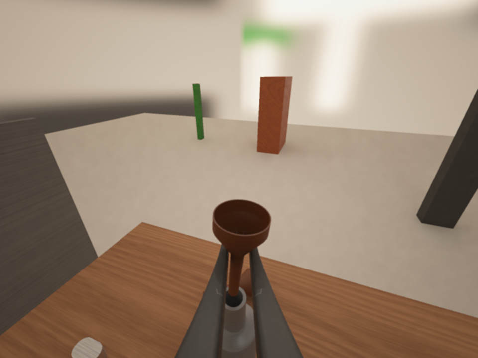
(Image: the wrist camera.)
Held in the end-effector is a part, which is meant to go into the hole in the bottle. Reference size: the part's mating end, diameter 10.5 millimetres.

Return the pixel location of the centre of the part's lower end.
[233, 291]
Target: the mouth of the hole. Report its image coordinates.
[233, 297]
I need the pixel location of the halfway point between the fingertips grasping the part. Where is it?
[239, 248]
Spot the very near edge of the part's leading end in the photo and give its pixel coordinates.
[233, 296]
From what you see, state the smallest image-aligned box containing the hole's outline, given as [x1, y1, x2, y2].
[223, 288, 243, 307]
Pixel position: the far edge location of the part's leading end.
[233, 286]
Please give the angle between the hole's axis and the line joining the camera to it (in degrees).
32.9°
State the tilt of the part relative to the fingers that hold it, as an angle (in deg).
79.1°
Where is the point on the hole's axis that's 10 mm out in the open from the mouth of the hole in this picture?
[233, 289]
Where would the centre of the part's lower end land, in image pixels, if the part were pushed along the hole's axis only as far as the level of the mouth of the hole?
[233, 300]
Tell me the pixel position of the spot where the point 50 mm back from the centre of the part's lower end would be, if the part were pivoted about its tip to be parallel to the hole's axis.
[232, 245]
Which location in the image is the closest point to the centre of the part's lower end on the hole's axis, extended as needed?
[233, 288]
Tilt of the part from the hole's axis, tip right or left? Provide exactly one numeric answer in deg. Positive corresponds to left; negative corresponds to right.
+5.0
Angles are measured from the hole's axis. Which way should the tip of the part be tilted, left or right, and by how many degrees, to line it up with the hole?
Right, 5.0 degrees
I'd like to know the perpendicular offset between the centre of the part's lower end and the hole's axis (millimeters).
2.3 mm
